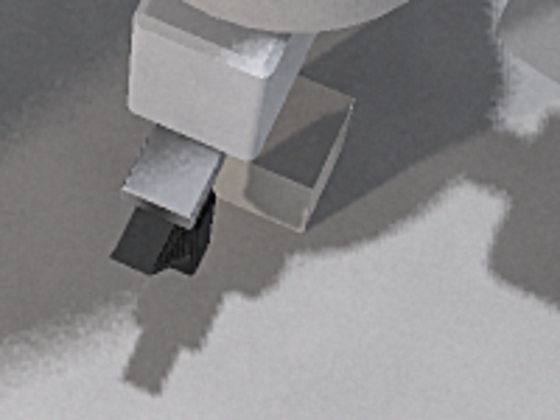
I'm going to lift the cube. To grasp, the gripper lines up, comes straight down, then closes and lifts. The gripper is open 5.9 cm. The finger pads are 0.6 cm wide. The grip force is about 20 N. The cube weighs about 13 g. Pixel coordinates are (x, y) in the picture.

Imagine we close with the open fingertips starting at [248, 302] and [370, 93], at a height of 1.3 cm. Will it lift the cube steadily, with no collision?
Yes
